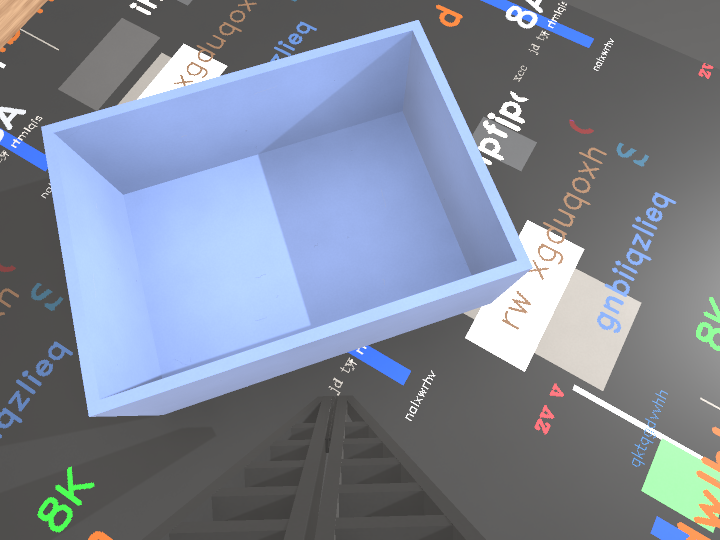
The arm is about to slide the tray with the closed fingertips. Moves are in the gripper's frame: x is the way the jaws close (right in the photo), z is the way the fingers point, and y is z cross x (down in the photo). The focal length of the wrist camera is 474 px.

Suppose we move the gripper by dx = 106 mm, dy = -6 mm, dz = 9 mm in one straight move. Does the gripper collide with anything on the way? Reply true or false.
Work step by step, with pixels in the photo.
Path of the gripper's tip: [335, 401] to [634, 368]
Height above the table: 40 mm to 34 mm
Nothing is in the way.
Answer: false

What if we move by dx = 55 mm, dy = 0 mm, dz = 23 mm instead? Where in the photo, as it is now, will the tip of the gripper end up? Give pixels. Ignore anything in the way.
[480, 376]

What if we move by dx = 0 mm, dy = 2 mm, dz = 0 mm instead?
[335, 406]
